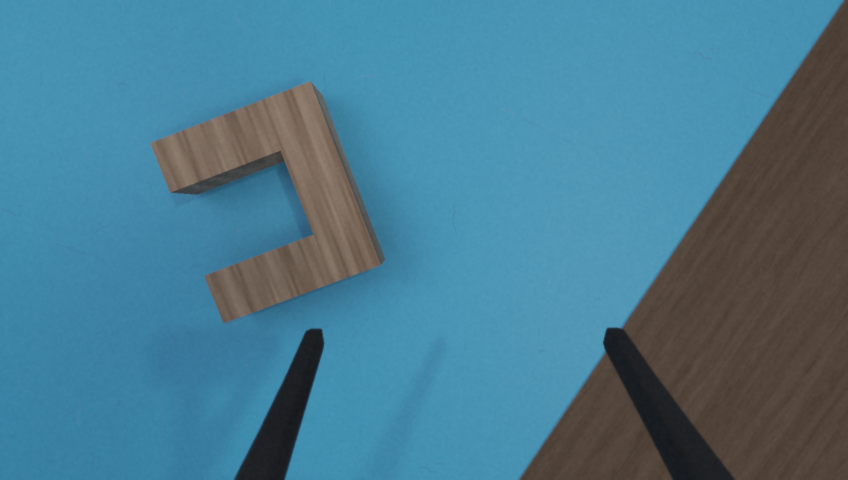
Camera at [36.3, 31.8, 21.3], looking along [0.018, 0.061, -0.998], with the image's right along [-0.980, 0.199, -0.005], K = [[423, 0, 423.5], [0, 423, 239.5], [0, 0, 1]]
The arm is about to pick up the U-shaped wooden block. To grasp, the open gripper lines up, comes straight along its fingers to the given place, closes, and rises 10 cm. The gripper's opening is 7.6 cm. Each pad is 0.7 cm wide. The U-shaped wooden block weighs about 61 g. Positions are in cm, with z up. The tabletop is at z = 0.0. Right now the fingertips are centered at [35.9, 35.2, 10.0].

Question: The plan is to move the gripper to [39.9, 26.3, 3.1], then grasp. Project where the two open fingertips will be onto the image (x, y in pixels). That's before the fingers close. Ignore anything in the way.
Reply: [227, 104] and [406, 103]

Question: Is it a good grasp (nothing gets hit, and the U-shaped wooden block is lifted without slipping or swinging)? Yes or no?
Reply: No

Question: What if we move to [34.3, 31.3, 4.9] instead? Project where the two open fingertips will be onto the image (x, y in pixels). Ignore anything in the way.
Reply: [374, 191] and [571, 190]

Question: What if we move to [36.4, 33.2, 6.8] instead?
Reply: [318, 254] and [540, 253]

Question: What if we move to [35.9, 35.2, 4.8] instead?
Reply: [355, 298] and [548, 297]
